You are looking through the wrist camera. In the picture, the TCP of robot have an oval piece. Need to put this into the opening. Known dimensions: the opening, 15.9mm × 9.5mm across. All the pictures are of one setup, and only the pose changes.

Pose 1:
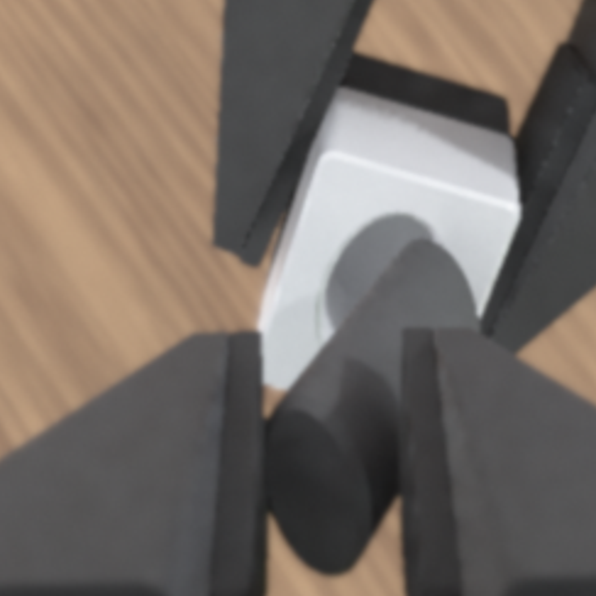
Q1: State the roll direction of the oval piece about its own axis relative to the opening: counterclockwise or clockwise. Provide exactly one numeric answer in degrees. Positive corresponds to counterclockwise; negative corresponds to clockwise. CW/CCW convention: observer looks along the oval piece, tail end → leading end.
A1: 27

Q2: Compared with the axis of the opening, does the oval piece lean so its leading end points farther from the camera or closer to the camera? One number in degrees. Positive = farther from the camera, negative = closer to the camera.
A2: 5

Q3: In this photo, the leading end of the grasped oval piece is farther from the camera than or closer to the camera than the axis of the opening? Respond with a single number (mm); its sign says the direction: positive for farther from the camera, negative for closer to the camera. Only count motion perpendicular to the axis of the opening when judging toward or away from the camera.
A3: -1.0

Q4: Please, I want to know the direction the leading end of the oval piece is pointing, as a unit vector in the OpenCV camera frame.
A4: [0.35, -0.37, 0.86]

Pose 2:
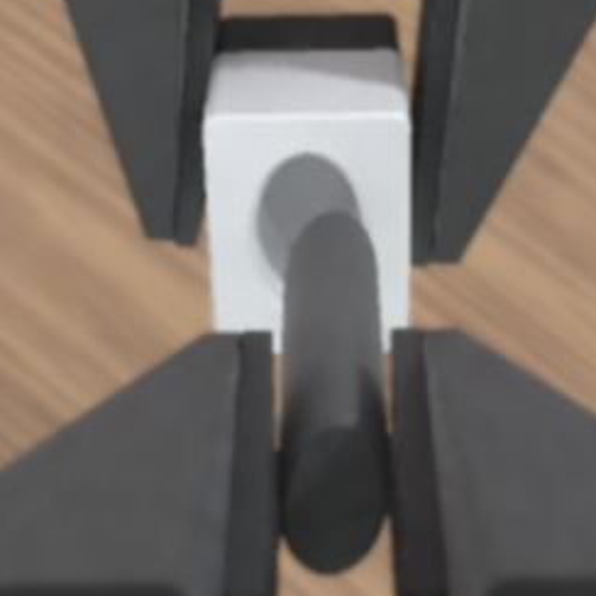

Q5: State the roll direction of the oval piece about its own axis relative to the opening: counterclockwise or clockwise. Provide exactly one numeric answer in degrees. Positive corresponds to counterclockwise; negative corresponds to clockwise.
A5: -6

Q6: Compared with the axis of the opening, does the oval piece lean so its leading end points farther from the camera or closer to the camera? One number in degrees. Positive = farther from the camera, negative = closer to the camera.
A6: 0

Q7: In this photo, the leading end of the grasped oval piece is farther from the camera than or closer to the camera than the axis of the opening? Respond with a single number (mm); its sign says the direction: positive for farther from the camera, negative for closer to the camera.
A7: -0.1

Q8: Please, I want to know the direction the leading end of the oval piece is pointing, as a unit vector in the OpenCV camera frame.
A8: [0.00, -0.48, 0.88]

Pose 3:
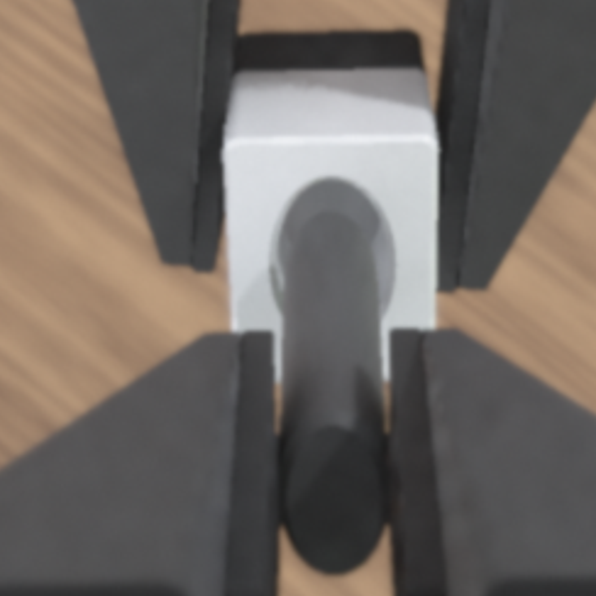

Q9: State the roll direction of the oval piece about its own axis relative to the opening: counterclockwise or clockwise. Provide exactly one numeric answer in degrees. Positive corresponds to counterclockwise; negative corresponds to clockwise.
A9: 0

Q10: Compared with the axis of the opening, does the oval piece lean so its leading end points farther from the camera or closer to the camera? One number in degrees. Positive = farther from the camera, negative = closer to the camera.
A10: 0

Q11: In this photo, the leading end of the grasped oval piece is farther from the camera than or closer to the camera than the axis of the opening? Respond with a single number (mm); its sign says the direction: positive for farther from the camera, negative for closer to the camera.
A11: 0.7

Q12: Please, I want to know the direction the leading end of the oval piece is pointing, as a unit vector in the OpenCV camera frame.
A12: [0.00, -0.48, 0.88]

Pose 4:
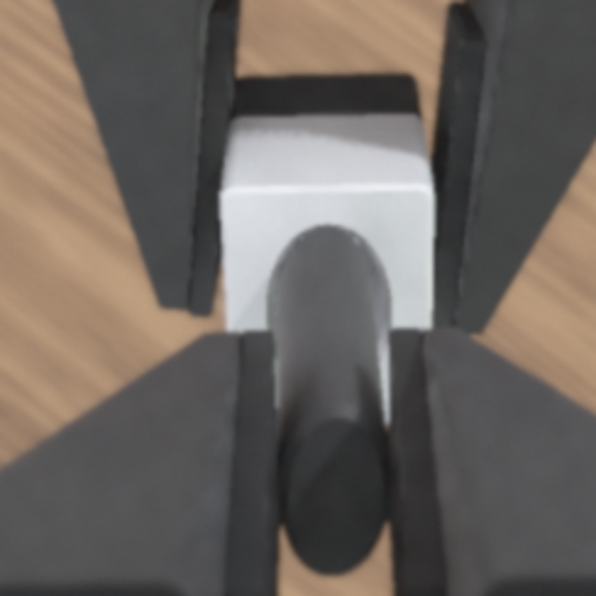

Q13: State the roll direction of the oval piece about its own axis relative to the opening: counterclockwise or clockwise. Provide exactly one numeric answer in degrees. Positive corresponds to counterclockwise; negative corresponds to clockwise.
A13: -3

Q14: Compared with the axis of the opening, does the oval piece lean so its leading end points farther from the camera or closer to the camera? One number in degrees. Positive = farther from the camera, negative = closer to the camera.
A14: 4

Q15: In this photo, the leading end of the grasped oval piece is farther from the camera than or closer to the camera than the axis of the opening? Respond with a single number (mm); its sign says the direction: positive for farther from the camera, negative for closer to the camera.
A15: -1.7

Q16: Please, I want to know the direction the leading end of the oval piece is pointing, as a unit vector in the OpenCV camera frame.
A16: [-0.02, -0.42, 0.91]

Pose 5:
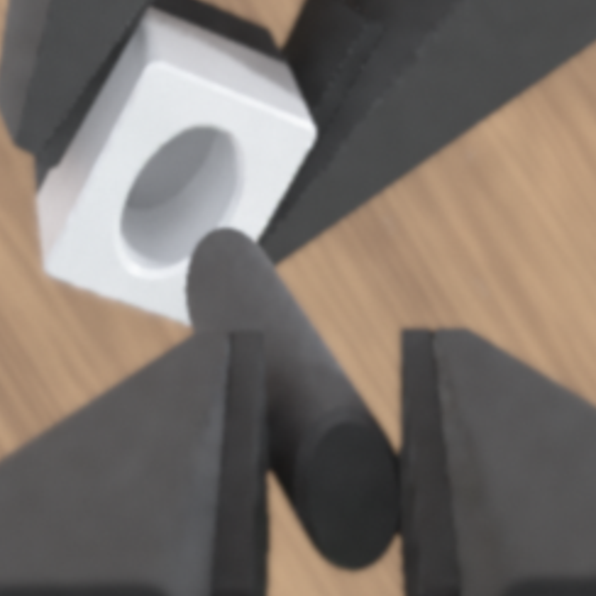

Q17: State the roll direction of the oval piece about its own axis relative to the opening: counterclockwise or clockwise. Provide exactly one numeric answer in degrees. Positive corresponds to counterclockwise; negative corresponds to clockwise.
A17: 38

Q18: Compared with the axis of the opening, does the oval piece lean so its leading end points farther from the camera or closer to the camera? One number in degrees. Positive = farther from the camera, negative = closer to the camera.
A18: 1

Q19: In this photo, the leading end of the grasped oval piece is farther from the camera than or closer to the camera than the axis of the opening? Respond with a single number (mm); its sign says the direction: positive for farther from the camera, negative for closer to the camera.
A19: -0.6

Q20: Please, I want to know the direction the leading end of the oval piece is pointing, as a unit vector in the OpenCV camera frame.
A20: [-0.32, -0.43, 0.84]

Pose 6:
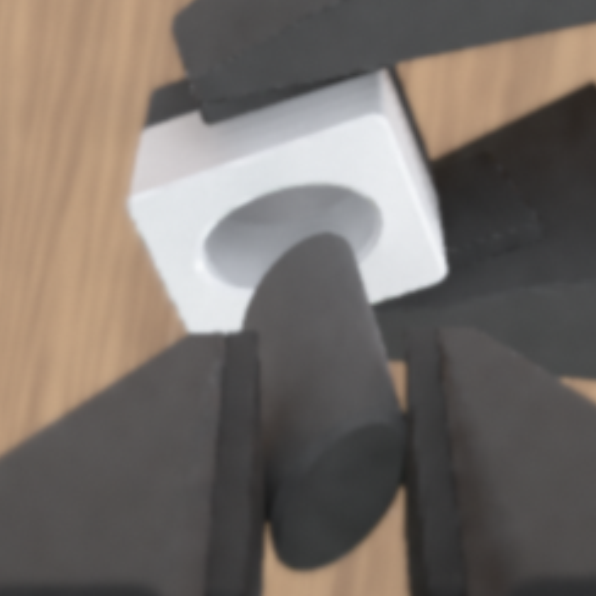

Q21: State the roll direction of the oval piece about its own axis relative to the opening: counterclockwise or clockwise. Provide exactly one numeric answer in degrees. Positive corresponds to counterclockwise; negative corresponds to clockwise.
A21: 40

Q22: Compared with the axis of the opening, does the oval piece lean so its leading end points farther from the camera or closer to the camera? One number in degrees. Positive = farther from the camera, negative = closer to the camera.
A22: 4

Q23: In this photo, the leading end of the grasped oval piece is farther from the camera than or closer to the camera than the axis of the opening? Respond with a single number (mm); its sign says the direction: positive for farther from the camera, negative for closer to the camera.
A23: 1.7

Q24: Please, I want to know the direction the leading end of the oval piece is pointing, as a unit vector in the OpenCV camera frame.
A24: [-0.11, -0.42, 0.90]

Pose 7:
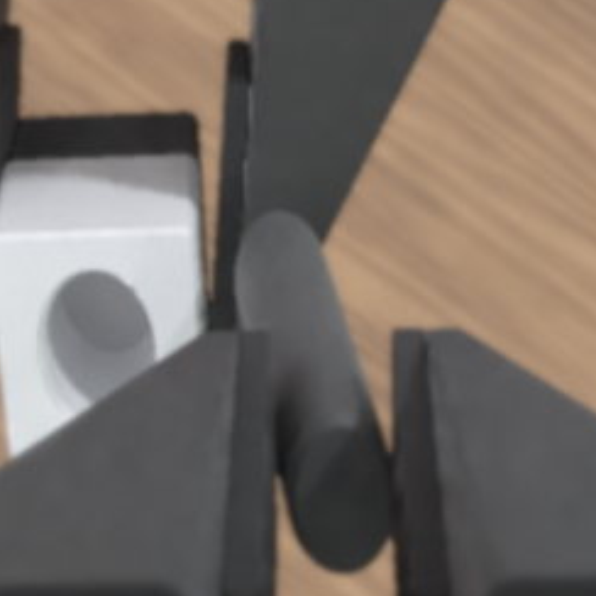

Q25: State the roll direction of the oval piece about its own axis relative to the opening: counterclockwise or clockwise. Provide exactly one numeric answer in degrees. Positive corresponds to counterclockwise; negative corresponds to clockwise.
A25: 4

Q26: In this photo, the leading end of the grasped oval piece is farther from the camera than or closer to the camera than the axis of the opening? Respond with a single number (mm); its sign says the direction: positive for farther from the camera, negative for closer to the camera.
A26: -8.2

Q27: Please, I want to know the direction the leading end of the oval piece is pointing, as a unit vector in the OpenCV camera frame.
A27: [-0.16, -0.48, 0.86]

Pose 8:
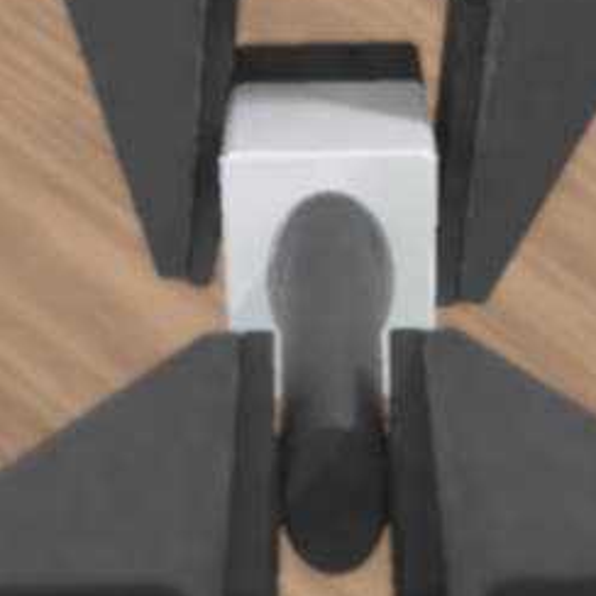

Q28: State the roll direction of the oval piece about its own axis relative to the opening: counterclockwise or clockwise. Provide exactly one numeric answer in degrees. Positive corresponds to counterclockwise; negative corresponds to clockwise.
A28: 0

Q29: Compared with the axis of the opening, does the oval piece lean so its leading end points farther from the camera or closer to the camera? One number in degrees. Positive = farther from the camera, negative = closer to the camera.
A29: 0

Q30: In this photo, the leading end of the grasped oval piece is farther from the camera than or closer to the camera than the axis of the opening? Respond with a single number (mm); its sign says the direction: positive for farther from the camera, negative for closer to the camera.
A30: 0.0

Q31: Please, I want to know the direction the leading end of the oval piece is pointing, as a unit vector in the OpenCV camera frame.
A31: [0.00, -0.48, 0.88]
